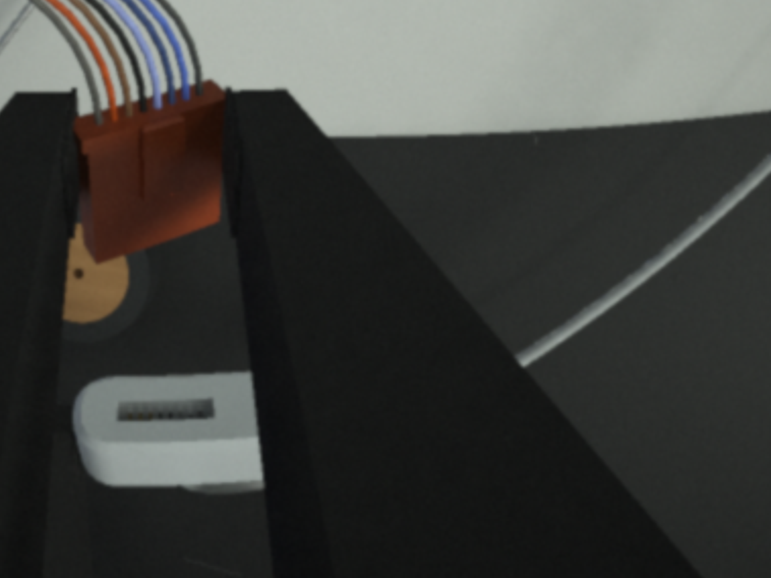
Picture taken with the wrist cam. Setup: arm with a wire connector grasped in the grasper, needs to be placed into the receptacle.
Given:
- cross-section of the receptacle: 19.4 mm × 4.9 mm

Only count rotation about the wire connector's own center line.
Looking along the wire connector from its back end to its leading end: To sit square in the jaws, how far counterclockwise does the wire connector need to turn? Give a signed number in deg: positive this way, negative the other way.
-26.5
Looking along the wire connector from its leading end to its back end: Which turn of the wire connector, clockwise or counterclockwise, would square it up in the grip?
Counterclockwise
